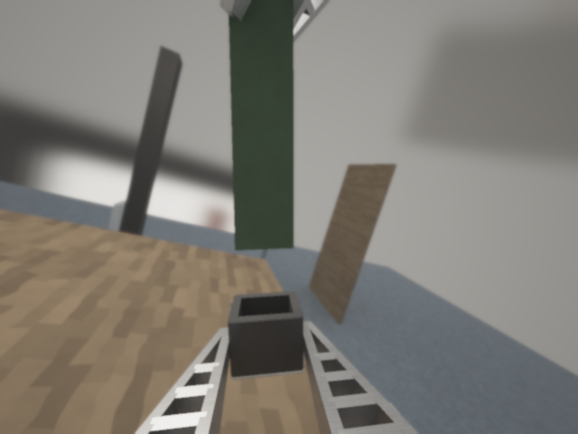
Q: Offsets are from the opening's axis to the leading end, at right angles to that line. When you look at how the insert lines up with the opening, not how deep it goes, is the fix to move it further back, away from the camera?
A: Yes

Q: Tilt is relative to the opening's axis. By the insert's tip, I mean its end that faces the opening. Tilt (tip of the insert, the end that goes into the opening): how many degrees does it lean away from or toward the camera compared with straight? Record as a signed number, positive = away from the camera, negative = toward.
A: -3.4°

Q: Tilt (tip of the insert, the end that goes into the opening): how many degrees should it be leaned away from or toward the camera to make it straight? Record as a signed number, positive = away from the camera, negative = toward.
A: 3.4°

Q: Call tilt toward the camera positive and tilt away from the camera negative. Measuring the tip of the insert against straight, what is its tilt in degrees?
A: +3.4°
